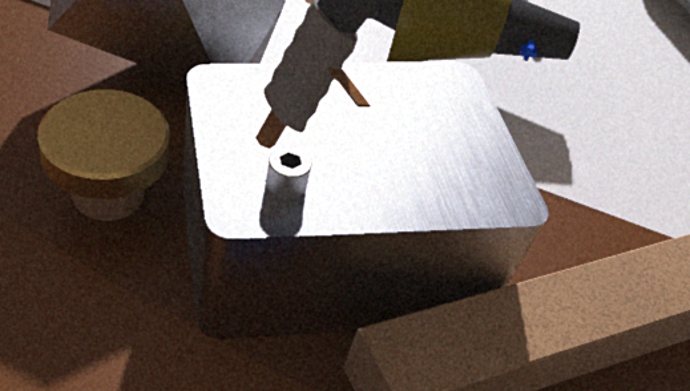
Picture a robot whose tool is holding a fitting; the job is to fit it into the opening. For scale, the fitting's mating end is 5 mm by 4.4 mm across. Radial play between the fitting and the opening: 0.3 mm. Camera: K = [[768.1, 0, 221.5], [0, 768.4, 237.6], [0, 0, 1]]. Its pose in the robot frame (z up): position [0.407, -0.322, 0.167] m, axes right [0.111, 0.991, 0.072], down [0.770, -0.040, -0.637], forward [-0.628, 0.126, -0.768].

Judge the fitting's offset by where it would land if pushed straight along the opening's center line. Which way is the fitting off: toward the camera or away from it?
Toward the camera, 1.5 mm.

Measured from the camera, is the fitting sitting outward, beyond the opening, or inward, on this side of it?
Inward

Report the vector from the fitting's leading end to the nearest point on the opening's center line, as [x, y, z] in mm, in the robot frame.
[0.3, 6.5, 0.0]

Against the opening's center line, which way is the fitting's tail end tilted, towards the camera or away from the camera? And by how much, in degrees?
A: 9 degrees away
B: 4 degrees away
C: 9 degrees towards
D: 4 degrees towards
A

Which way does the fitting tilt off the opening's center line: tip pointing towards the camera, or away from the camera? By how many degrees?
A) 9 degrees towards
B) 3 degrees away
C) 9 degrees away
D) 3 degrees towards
A

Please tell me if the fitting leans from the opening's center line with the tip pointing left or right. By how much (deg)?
18 degrees left

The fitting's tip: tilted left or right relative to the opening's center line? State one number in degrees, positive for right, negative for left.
-18

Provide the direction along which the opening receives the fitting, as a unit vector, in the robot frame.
[0.00, 0.00, -1.00]

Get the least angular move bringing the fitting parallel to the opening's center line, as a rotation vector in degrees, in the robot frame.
[20, 4, 0]
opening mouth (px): (290, 160)
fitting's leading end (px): (264, 142)
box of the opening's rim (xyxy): [278, 151, 302, 169]
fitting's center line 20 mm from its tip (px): (307, 68)
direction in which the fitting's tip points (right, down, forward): [-0.39, 0.66, 0.64]
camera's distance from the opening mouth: 17.3 cm
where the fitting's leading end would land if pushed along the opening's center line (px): (261, 160)
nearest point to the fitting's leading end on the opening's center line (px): (294, 142)
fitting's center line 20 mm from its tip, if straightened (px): (276, 67)
